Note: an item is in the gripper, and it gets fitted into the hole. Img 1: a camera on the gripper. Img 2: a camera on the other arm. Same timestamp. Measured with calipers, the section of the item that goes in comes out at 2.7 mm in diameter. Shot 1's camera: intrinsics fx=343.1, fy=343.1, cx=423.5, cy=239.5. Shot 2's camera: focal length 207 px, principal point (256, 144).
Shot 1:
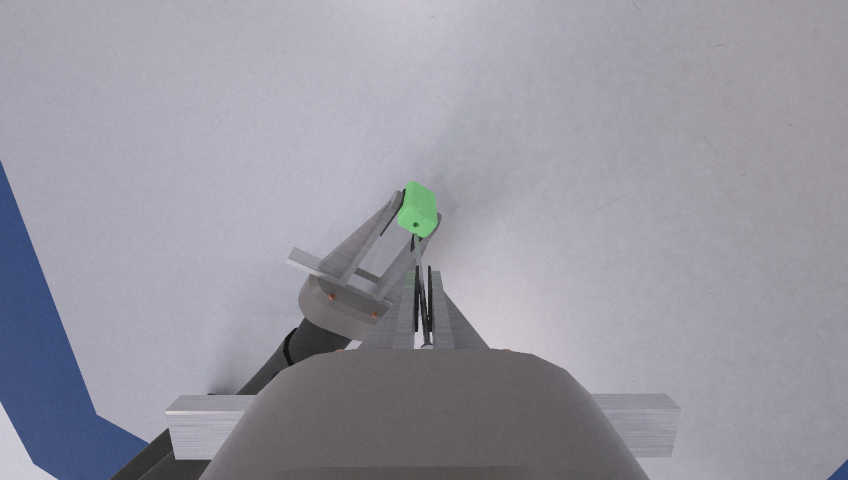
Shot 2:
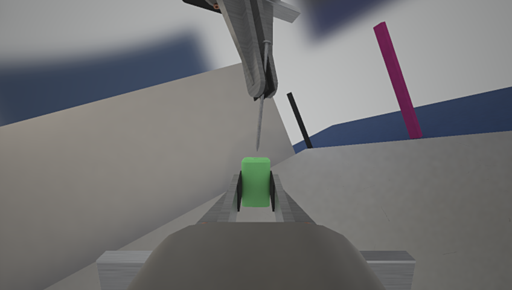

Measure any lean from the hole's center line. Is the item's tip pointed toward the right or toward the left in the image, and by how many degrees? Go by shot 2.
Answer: Toward the left, 5°
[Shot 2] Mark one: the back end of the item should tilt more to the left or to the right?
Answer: left
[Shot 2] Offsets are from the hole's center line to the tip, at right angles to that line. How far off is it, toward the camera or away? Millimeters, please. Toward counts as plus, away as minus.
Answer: +1.3 mm
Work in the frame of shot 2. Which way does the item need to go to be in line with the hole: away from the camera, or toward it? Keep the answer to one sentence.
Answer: It needs to go away from the camera.
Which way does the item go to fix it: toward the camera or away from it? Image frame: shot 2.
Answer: Away from the camera, 1.3 mm.
